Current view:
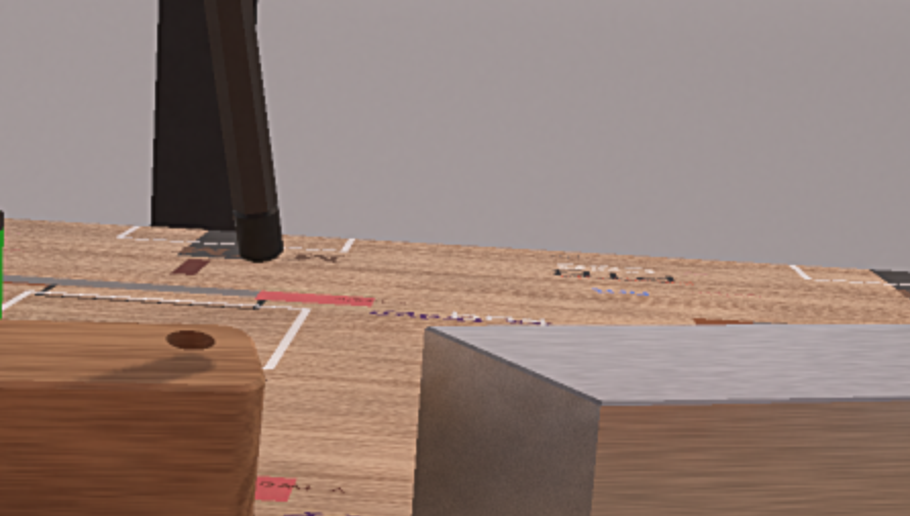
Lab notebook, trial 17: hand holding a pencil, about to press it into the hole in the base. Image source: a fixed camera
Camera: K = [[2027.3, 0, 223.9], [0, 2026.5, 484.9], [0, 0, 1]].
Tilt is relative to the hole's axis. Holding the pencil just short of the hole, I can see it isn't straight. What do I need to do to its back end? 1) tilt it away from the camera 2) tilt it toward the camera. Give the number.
1

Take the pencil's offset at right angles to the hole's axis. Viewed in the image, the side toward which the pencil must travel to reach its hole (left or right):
Left

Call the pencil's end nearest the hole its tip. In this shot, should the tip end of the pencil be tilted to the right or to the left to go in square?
It should be tilted to the left.

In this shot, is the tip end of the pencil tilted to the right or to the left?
It's tilted to the right.

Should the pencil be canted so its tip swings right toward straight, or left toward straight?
Left
